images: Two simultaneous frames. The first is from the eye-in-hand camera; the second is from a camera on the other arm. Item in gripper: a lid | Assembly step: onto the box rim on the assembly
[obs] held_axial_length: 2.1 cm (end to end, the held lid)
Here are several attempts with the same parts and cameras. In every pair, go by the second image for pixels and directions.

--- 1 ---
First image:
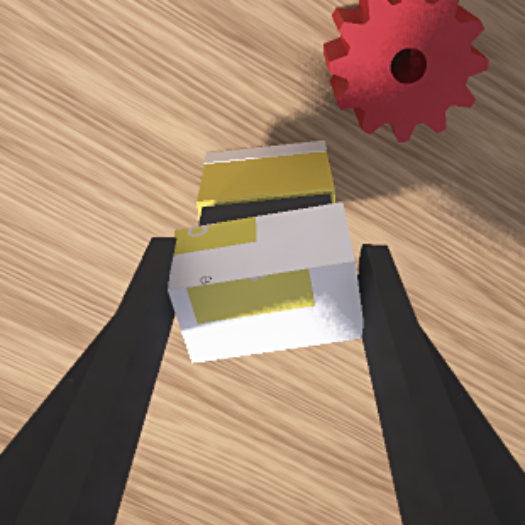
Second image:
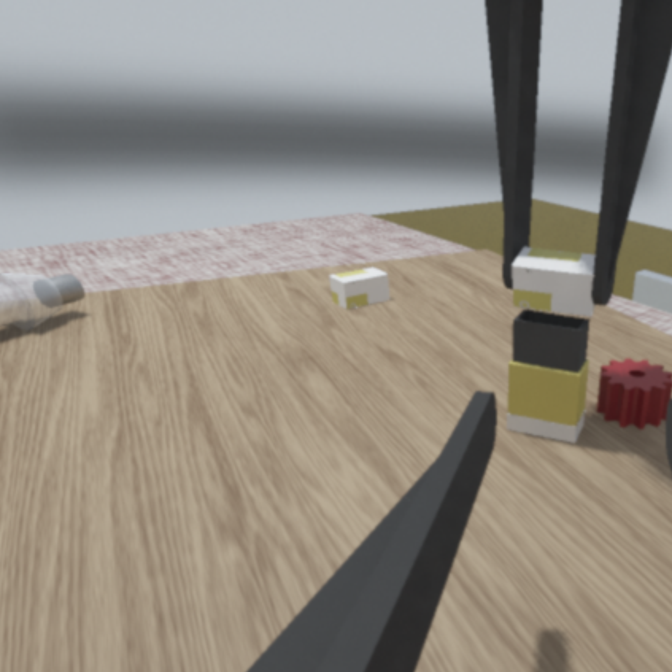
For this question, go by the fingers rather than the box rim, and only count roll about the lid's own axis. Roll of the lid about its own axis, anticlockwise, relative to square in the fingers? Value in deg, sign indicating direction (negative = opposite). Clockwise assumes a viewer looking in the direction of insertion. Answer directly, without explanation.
12
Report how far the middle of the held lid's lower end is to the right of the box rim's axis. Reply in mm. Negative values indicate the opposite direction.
1.9
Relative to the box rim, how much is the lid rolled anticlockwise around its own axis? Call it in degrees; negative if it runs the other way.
4
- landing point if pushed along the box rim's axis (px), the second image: (556, 314)

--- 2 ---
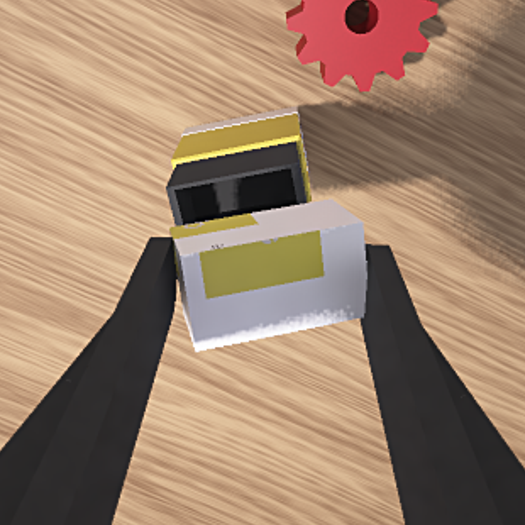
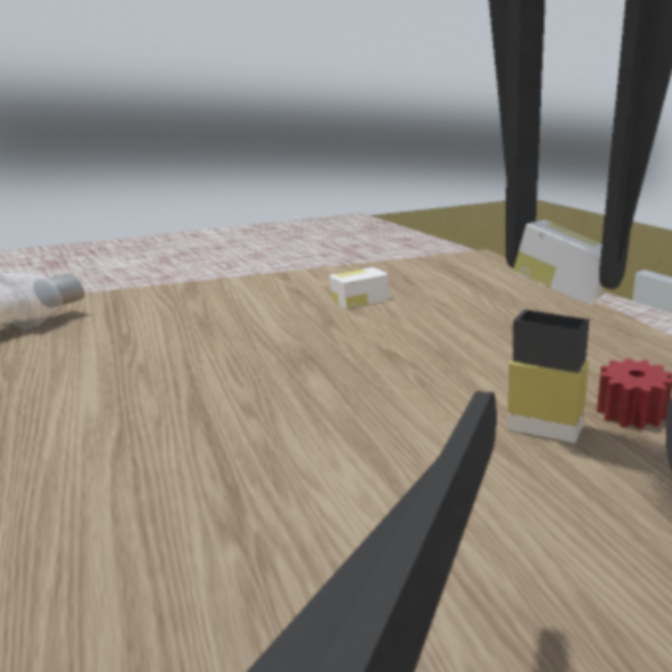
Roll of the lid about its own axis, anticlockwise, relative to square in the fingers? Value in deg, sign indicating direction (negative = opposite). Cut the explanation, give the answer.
9
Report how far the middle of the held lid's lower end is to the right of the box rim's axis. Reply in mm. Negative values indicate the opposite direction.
2.3
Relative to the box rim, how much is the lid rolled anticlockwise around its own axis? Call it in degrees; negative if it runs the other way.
-5
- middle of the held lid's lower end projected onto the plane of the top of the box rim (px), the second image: (556, 324)

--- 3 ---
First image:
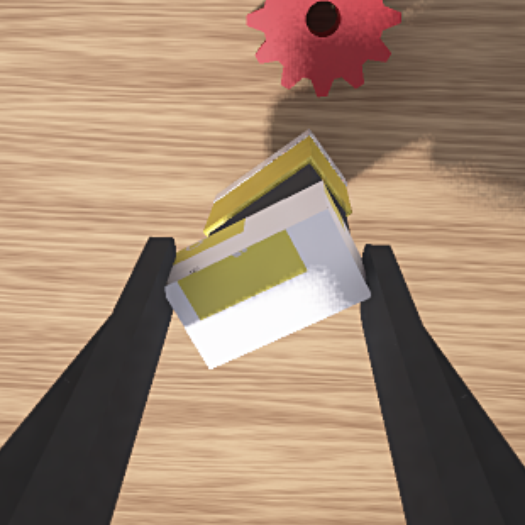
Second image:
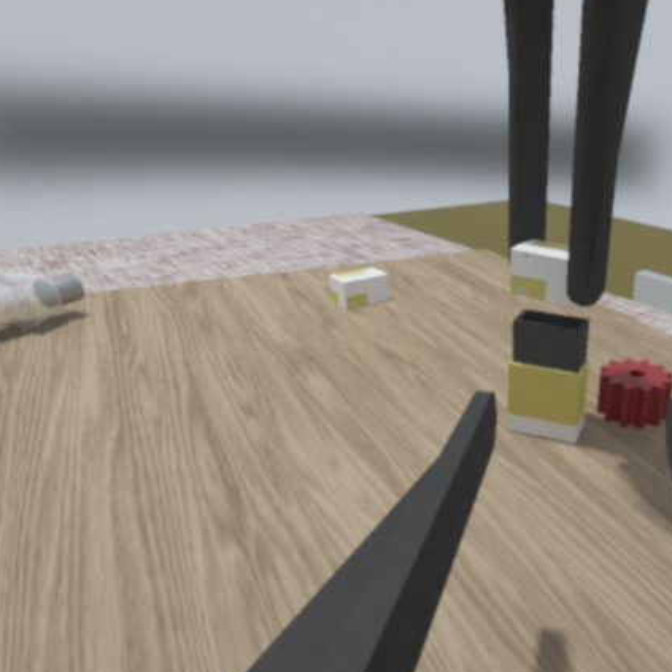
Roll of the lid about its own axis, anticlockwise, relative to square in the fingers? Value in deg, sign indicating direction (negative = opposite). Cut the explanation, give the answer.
29
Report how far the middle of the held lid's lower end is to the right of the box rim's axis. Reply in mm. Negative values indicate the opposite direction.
1.2
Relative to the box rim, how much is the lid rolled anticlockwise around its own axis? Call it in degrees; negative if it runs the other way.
-9
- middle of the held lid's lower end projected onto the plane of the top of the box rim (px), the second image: (554, 317)

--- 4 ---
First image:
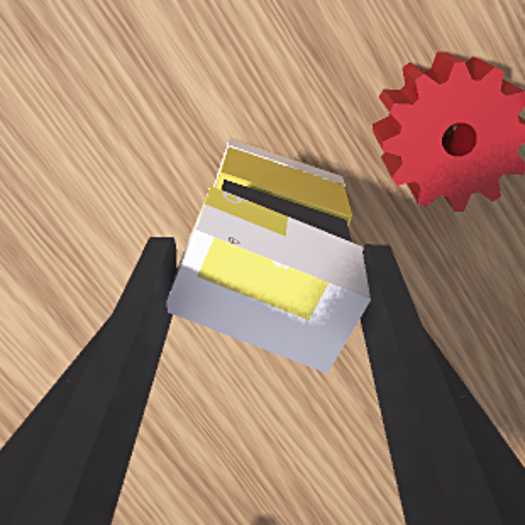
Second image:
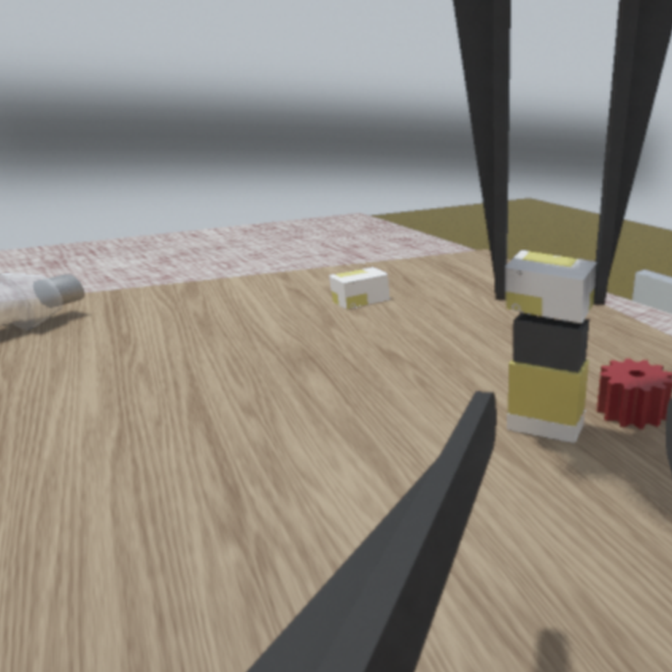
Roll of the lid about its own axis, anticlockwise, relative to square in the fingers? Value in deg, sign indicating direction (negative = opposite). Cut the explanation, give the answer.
-21
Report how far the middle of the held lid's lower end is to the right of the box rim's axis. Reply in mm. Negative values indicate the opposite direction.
-0.8
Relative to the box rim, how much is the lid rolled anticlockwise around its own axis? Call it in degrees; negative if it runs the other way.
-4
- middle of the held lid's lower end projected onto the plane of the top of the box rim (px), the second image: (550, 316)

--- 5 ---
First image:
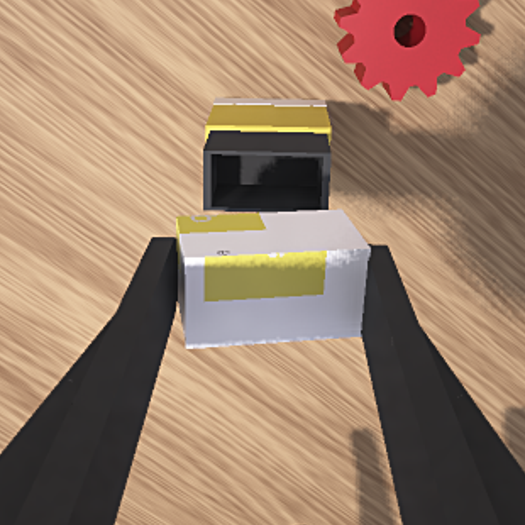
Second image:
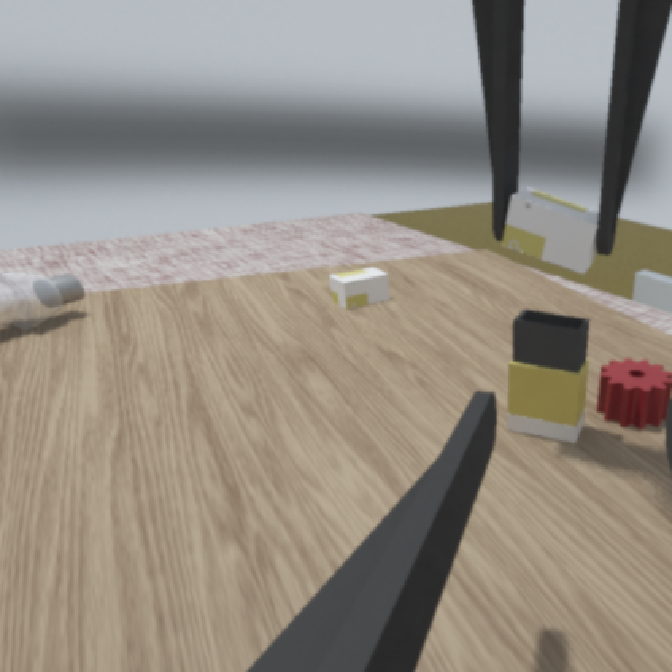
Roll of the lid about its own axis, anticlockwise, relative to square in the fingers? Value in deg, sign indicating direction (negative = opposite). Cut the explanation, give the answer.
0
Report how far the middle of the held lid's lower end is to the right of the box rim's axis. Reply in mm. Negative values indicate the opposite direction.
-2.6
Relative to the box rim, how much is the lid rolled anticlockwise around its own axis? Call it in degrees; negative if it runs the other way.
0
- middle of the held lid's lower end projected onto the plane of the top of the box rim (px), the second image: (545, 323)
